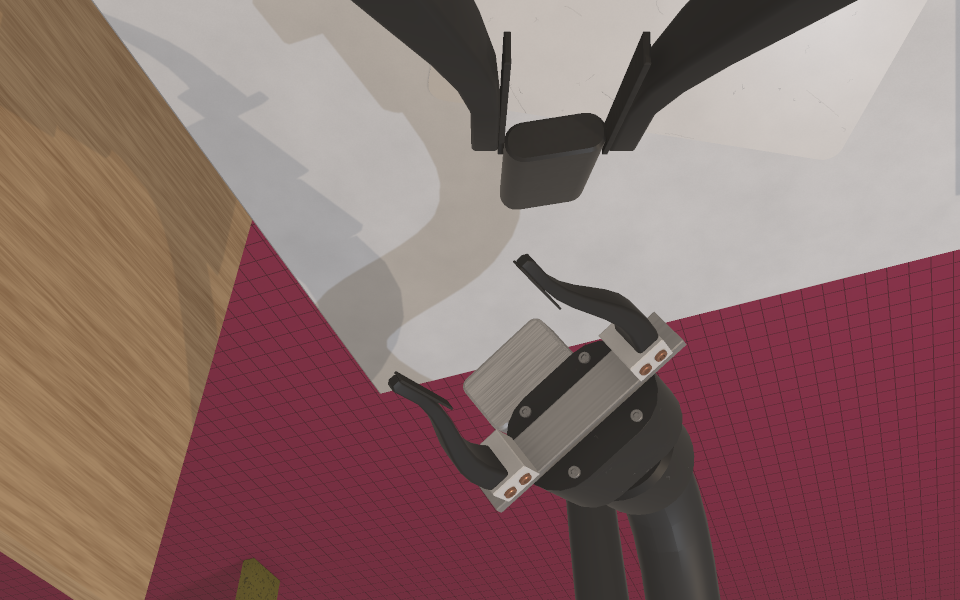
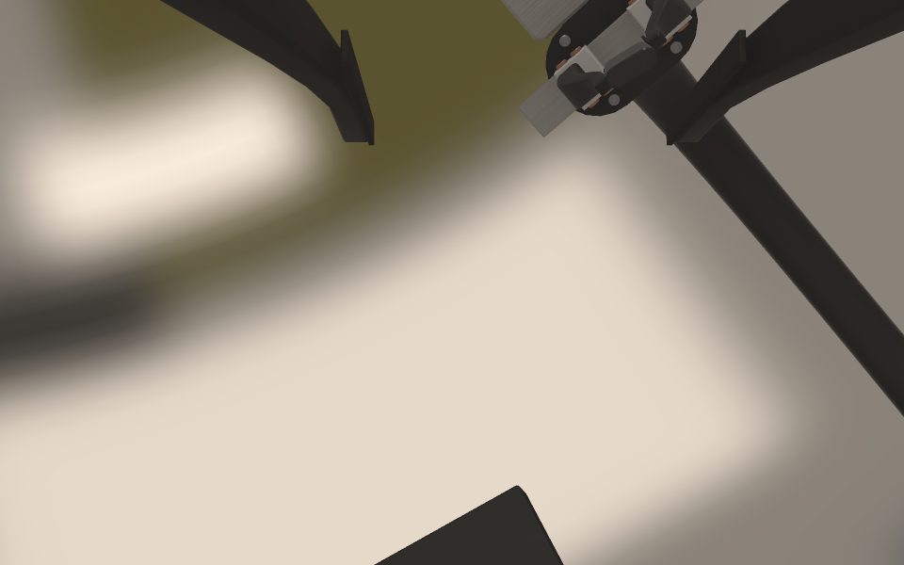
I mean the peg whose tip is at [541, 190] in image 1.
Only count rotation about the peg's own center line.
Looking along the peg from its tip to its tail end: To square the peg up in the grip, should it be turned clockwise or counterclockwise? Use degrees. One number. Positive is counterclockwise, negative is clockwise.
9

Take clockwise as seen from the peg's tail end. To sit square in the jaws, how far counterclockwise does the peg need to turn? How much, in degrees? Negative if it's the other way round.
-9
